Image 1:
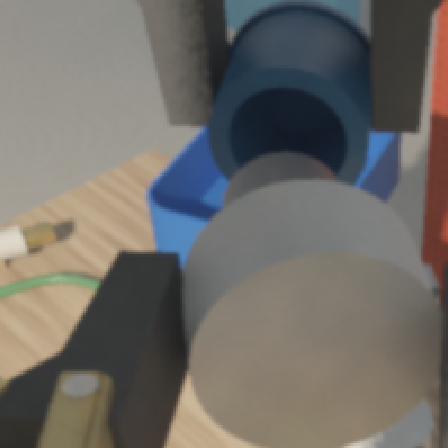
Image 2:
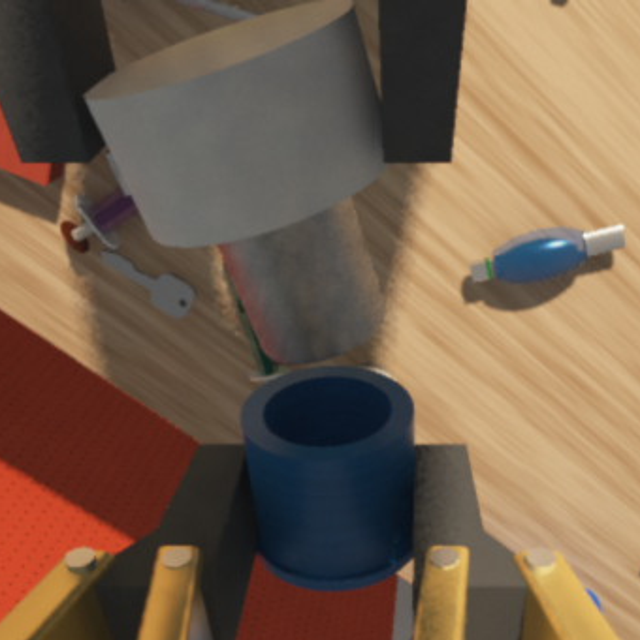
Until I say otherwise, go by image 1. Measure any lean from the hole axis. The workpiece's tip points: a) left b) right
a
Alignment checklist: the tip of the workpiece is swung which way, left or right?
left
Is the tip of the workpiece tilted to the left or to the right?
The tip is tilted to the left.
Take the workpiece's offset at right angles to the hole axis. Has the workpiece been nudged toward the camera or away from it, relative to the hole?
Away from it
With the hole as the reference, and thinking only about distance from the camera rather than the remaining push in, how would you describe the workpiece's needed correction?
Closer to the camera
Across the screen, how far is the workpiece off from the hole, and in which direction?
2 mm to the right
